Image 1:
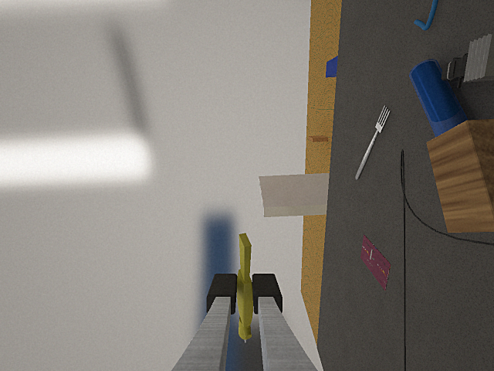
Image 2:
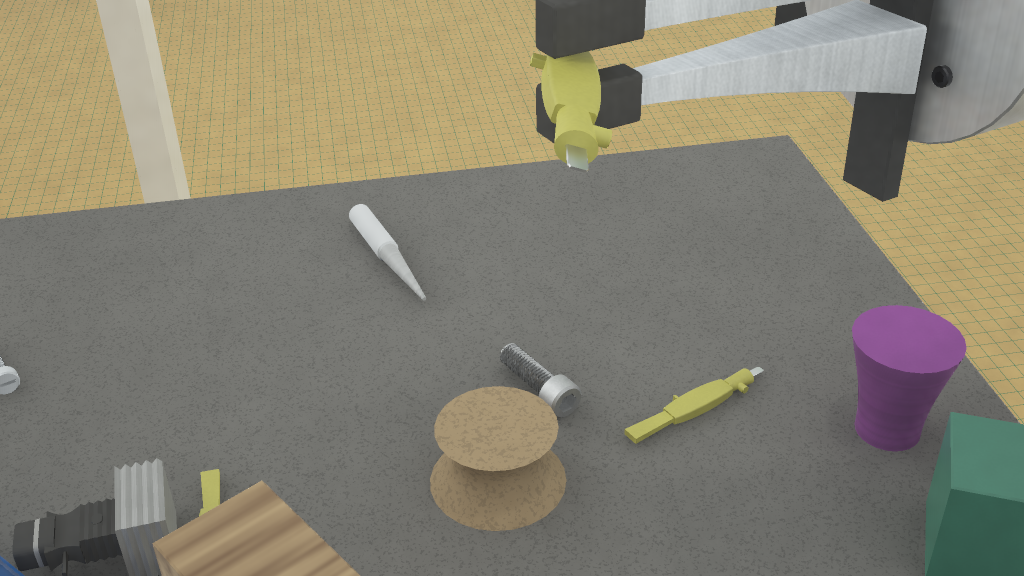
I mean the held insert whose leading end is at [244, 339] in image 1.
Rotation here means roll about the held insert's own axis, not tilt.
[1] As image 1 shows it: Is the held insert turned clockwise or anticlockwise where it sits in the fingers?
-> Anticlockwise
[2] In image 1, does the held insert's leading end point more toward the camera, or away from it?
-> Away
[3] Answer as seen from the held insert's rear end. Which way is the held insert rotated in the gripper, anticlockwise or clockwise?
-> Anticlockwise
